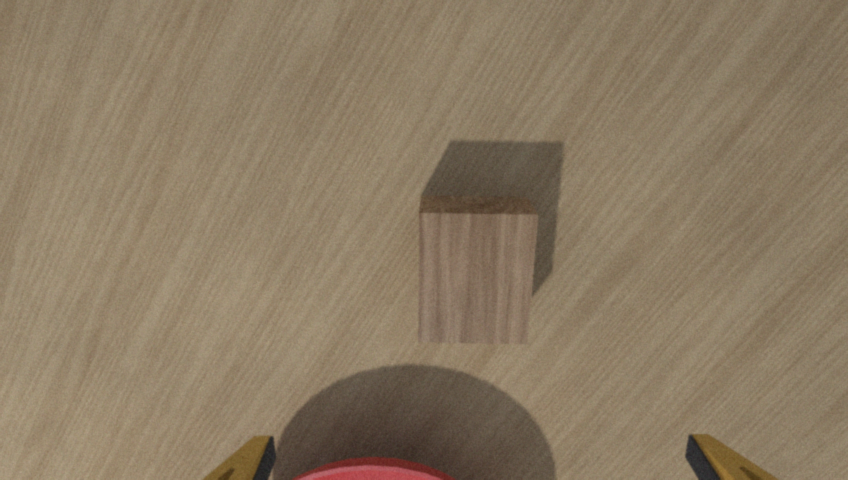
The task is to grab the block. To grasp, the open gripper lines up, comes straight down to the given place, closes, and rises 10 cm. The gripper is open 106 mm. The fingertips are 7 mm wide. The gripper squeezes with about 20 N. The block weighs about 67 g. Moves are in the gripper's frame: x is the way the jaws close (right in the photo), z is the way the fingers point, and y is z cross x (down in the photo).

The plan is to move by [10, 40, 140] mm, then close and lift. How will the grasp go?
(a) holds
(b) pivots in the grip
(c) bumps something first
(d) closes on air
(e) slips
a

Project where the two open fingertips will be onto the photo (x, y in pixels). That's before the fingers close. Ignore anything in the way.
[375, 324] and [578, 323]

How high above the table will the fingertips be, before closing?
13 mm
